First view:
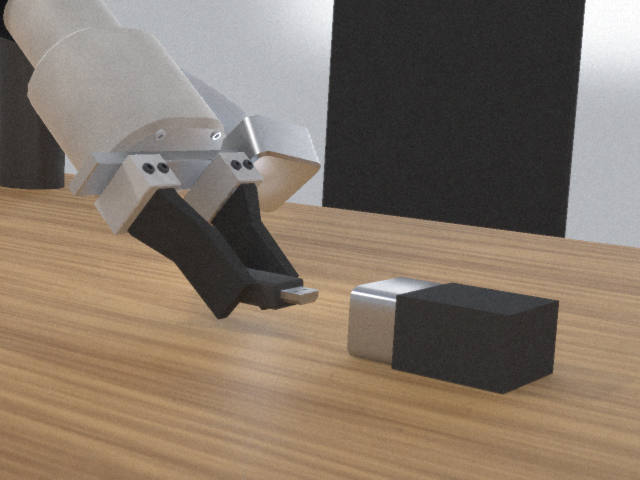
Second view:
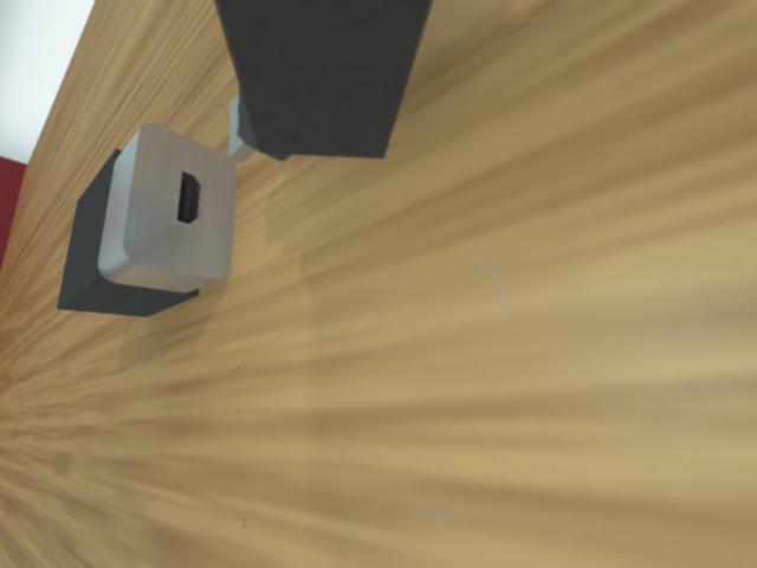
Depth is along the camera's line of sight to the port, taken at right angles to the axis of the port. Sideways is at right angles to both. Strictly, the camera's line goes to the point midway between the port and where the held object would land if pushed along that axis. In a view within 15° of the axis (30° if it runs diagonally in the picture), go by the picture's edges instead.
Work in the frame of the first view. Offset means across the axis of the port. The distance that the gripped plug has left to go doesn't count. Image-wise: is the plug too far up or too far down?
Too far up
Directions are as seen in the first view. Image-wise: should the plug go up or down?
Down
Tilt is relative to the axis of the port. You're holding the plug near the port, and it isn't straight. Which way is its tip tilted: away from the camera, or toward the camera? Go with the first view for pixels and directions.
away
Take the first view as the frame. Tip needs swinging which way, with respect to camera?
Toward the camera.
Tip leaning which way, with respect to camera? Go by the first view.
Away from the camera.
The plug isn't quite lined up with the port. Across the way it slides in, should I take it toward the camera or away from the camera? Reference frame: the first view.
away
